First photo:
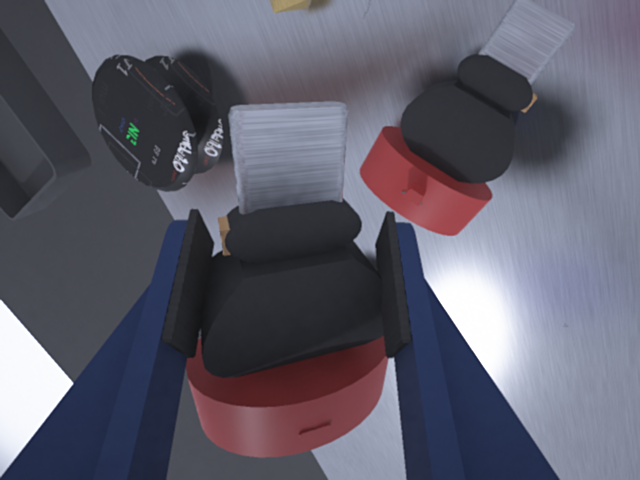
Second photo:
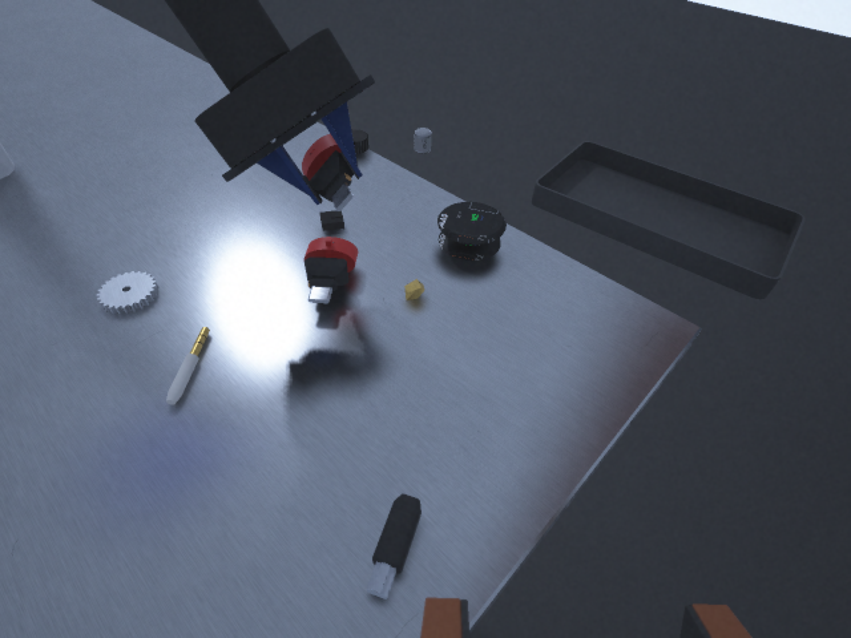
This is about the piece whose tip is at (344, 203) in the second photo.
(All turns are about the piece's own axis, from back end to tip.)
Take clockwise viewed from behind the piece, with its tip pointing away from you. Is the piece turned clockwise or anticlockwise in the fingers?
Clockwise
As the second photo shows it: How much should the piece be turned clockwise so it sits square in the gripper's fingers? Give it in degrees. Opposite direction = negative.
+17
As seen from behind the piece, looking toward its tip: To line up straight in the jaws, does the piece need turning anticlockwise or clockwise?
Anticlockwise
